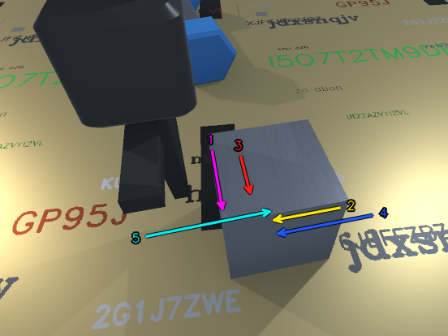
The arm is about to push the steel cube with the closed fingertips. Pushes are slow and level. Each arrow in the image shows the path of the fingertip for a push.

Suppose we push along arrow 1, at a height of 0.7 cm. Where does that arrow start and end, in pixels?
From (212, 151) to (222, 208)

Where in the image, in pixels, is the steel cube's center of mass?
(269, 198)

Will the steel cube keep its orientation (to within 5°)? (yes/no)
no
